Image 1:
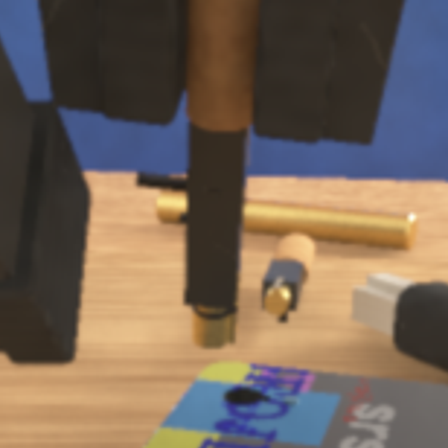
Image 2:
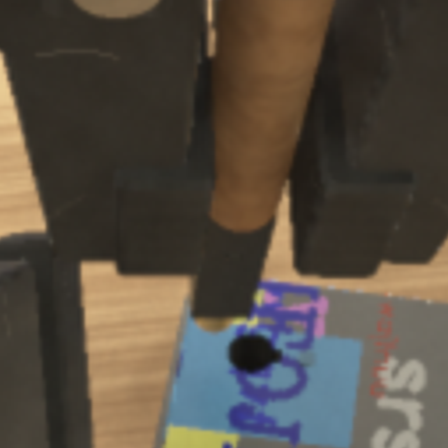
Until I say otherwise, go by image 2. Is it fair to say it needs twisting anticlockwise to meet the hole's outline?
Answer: No

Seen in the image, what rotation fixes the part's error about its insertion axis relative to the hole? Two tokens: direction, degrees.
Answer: clockwise 11

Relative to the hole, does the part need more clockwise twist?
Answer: Yes.

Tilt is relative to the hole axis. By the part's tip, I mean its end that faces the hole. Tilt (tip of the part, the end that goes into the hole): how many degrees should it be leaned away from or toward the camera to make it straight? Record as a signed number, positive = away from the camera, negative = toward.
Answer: -12°

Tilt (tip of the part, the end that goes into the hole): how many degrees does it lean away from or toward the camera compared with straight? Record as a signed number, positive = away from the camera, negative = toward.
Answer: 12°

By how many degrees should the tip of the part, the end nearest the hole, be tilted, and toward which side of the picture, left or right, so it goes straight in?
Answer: 6° to the right

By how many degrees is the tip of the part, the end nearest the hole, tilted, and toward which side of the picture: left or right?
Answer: 6° to the left

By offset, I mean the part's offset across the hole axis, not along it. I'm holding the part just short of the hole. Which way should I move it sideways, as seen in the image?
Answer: Right.

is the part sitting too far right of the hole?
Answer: no

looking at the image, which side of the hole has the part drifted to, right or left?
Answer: left
